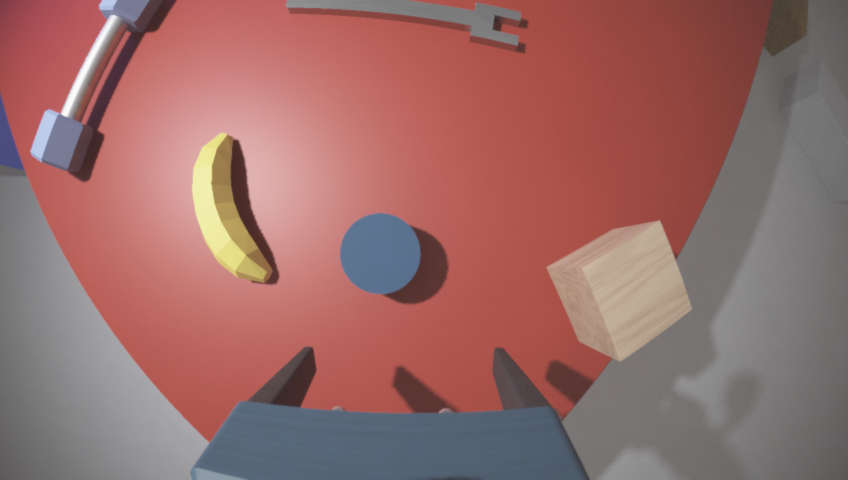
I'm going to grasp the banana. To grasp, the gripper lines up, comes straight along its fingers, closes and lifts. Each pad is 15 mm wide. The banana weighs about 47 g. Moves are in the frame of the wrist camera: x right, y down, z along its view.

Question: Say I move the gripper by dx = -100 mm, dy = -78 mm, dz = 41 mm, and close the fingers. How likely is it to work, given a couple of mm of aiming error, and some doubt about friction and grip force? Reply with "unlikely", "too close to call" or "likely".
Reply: too close to call

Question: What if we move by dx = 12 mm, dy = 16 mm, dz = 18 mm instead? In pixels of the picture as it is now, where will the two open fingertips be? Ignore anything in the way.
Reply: (346, 377) and (507, 375)

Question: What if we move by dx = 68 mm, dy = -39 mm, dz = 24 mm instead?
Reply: (450, 278) and (601, 274)
